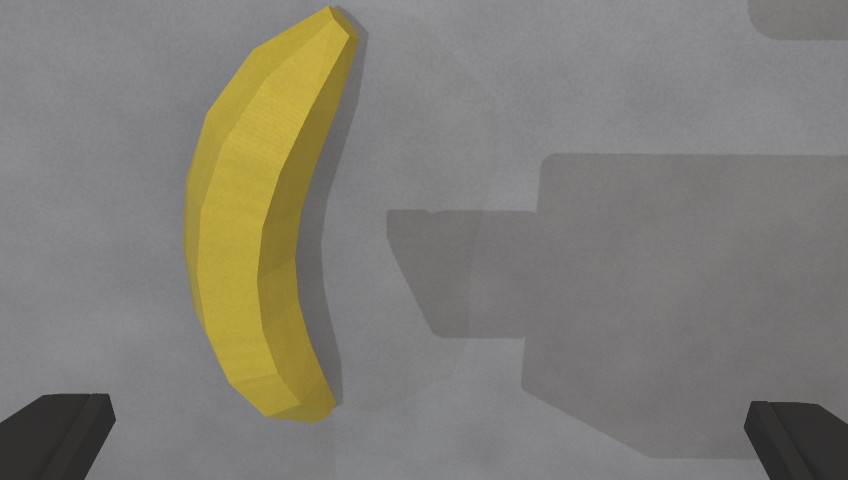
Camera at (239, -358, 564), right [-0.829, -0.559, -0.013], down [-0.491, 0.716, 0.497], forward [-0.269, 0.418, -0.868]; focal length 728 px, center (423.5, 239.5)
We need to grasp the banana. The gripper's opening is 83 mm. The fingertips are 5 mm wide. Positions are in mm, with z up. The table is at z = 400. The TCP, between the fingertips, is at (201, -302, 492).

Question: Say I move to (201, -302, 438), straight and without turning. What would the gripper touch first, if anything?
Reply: Nothing

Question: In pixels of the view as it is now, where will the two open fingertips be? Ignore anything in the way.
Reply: (219, 213) and (642, 217)

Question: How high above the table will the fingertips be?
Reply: 38 mm
